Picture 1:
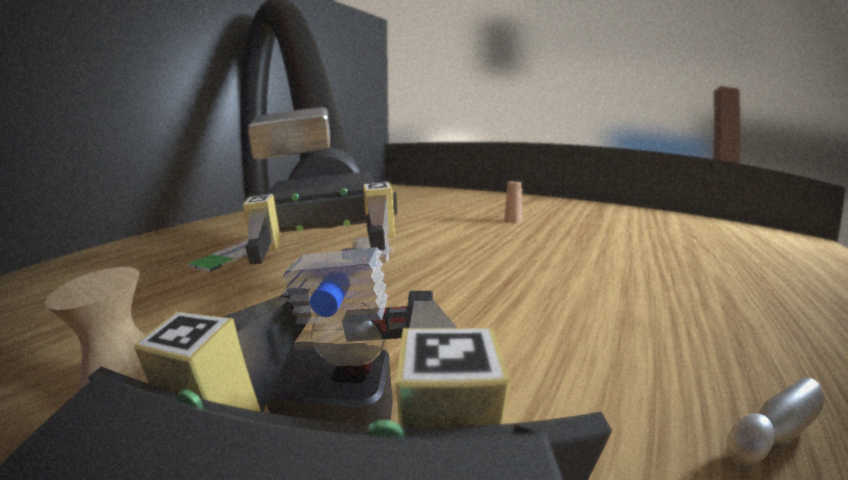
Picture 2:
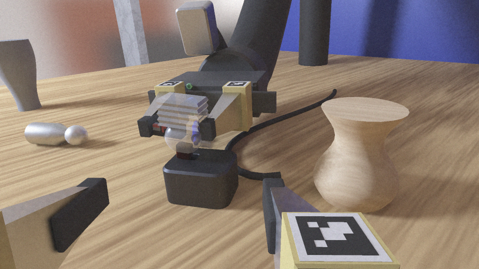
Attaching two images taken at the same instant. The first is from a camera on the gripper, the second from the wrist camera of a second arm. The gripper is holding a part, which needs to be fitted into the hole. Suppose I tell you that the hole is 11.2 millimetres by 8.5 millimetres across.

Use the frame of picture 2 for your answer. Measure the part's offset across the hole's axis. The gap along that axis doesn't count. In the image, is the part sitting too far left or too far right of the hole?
Left
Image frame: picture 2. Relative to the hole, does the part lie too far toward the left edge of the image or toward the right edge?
It lies too far toward the left edge.
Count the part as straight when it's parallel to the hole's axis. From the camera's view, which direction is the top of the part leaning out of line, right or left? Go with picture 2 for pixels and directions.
Right
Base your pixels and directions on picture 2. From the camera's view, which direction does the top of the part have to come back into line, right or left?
Left
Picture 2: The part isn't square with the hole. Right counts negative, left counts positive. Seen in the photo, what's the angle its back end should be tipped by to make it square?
5°
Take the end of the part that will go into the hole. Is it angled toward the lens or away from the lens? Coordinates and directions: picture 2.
Away from the lens
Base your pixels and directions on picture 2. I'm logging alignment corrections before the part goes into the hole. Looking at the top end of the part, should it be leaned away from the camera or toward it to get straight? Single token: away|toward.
away
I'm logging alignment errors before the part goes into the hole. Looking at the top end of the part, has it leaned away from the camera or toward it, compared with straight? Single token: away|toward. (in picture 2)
toward
